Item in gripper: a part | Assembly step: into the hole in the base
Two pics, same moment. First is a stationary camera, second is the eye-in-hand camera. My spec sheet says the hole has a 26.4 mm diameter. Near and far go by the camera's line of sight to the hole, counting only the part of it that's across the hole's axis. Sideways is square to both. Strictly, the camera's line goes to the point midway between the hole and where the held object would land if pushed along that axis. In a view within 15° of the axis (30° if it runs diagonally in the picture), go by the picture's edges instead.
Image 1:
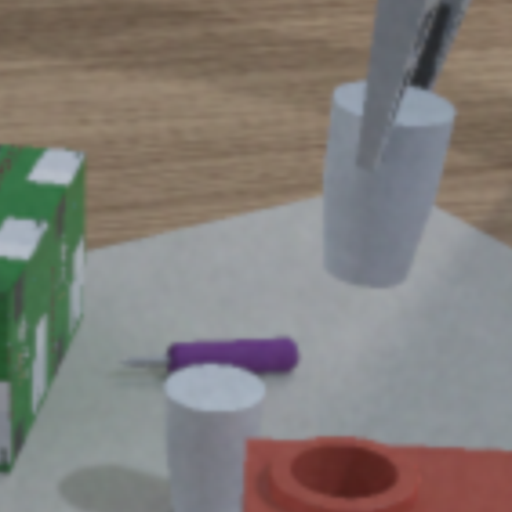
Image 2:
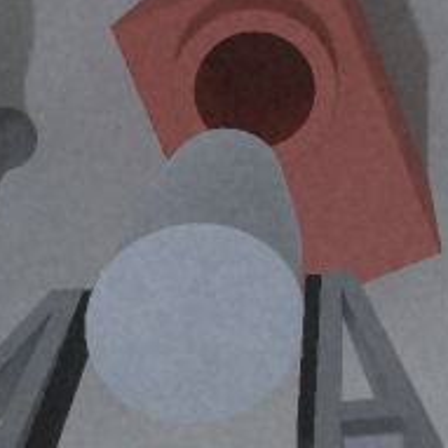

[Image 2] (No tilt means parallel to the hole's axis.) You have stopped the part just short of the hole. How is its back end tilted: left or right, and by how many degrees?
Right, 3.9°
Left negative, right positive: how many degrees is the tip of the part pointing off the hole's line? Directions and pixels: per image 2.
-3.9°
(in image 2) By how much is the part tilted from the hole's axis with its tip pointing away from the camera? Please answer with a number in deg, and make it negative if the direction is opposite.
-2.9
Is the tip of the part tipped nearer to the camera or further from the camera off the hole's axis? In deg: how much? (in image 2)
nearer, 2.9°
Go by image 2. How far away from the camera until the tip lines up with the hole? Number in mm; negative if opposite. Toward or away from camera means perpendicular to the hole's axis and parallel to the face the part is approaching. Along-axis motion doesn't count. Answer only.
-0.5
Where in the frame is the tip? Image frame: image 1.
x=365, y=269
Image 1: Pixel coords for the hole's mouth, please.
x=344, y=471
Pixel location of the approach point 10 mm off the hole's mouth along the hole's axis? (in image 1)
x=347, y=435
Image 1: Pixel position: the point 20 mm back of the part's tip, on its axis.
x=379, y=189
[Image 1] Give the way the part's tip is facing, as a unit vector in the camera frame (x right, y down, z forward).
[-0.13, 0.85, 0.50]
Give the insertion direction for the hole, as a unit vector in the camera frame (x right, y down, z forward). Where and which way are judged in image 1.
[-0.04, 0.85, 0.52]
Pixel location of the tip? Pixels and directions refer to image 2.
x=224, y=184
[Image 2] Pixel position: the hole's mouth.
x=254, y=90
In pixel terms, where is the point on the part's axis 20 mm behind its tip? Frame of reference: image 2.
x=212, y=244
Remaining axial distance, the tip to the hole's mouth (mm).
53.8 mm
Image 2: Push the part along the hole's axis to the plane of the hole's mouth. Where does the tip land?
x=256, y=93
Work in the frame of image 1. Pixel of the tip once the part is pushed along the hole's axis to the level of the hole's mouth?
x=348, y=470
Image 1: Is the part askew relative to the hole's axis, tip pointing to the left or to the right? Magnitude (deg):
left, 4.7°
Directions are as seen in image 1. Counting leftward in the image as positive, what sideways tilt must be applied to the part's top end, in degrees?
4.7°
